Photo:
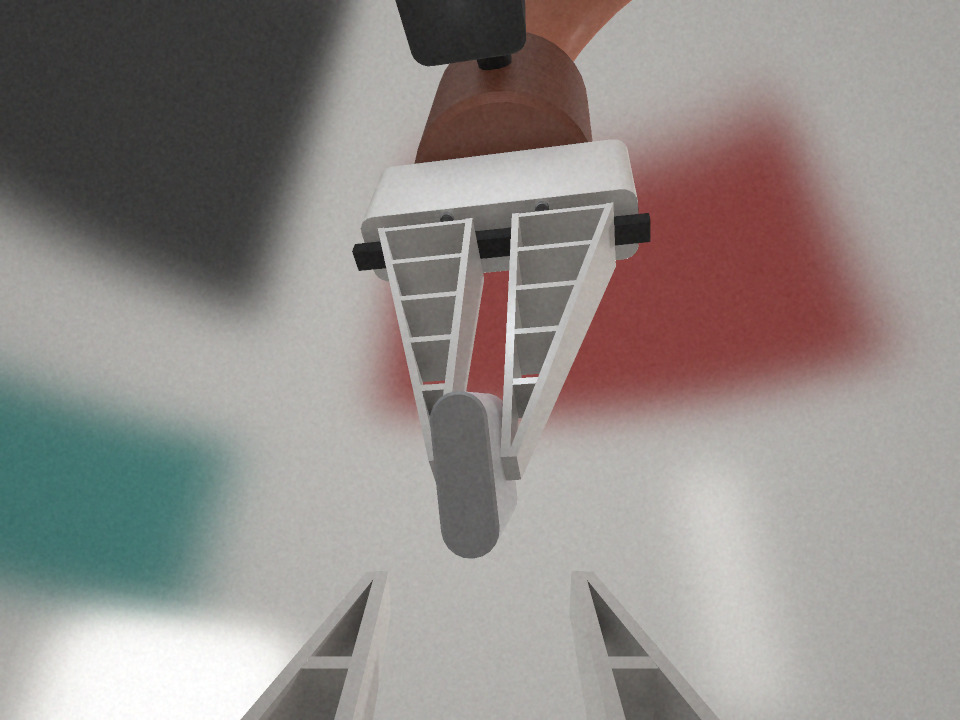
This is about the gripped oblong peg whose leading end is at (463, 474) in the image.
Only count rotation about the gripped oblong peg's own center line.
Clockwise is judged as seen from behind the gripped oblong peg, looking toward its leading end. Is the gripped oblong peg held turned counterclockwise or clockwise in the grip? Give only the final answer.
Clockwise
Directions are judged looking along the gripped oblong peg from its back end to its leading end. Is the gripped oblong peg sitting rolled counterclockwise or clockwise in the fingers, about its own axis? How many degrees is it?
3° clockwise
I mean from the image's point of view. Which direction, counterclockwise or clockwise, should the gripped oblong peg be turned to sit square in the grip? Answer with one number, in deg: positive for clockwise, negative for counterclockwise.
3
